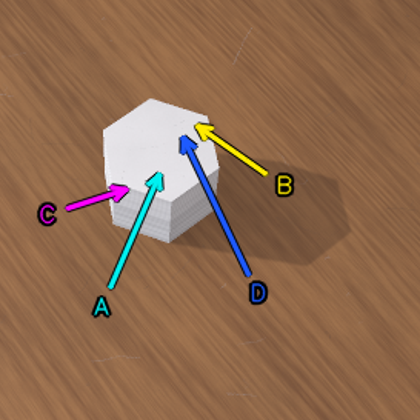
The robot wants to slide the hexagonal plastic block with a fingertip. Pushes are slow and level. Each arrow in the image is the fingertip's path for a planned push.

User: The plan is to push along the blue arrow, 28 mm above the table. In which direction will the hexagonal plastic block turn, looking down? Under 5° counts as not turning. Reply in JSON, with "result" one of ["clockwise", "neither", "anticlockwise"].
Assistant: {"result": "anticlockwise"}

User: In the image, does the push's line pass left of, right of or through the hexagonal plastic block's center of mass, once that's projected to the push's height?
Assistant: Right of it

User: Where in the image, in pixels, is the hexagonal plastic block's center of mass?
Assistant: [159, 171]

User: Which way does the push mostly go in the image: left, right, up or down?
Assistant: up
